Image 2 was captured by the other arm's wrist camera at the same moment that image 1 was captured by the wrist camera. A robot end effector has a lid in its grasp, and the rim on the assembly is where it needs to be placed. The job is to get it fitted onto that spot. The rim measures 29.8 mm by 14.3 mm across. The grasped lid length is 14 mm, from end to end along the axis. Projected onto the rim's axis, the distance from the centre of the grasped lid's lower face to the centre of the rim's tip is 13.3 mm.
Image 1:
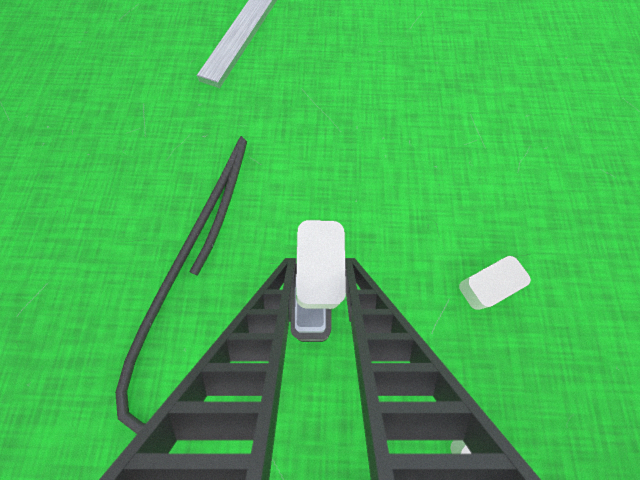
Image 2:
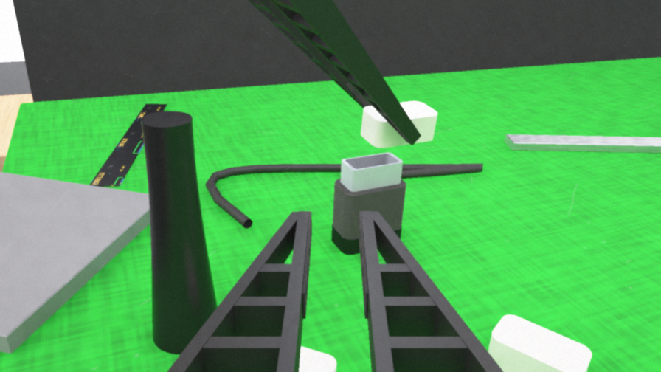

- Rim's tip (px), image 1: [310, 298]
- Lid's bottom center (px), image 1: [318, 269]
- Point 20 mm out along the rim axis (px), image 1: [309, 290]
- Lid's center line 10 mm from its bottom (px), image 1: [320, 263]
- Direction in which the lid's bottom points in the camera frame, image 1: [-0.08, 0.33, 0.94]
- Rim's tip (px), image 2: [372, 160]
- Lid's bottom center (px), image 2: [396, 136]
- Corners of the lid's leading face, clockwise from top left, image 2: [357, 132], [415, 125], [436, 140], [376, 149]
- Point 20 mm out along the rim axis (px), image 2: [375, 124]
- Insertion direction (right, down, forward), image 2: [-0.04, 0.90, 0.43]
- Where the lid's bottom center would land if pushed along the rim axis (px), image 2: [394, 160]
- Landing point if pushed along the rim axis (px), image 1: [318, 275]
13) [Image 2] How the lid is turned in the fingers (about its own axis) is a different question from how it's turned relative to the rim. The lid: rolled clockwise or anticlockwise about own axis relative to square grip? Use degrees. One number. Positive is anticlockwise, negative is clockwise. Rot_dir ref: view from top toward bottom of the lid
0
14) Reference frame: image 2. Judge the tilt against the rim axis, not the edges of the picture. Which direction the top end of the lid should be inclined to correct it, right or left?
It should be inclined to the left.
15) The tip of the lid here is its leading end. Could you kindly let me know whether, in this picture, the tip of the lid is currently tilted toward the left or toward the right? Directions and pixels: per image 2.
The tip is tilted toward the left.
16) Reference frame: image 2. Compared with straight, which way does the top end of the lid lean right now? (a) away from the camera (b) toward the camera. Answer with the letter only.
b
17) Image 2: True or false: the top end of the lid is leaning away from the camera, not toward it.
False
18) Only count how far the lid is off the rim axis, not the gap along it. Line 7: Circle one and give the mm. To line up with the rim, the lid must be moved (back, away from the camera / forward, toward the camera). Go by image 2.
Forward, toward the camera, 2.6 mm
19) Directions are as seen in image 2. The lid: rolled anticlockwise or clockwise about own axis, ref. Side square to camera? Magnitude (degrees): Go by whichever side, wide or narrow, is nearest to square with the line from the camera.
Anticlockwise, 35 degrees
